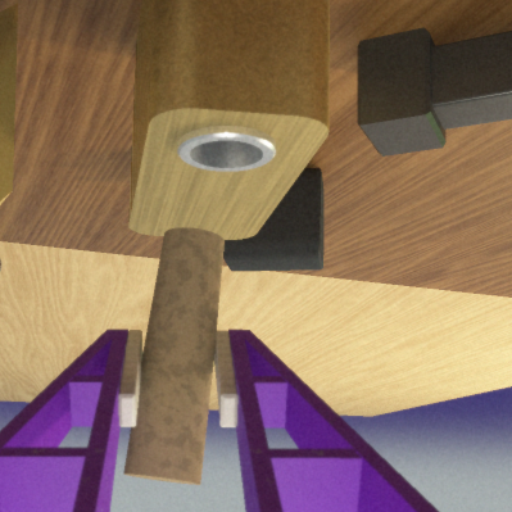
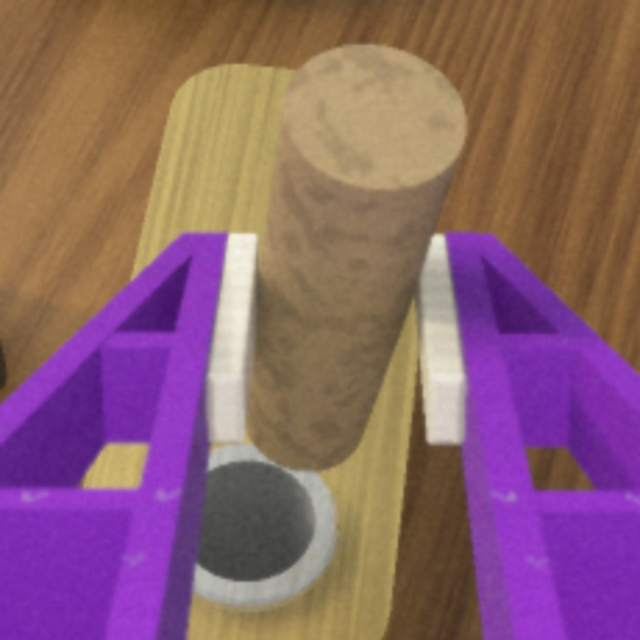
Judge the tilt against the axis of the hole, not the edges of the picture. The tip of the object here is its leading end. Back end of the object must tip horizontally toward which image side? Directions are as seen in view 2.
Left

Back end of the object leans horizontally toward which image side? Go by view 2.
Right

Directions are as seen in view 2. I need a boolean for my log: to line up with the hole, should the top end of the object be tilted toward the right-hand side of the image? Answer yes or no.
no

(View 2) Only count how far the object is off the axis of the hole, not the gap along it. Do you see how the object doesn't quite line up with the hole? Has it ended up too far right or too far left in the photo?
It's ended up too far right.

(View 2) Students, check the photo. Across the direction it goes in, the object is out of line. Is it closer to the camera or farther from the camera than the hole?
Farther

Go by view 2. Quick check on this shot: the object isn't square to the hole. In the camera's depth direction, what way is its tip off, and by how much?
Away from the camera, 2°

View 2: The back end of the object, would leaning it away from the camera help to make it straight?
Yes

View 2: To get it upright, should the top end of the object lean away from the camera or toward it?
away
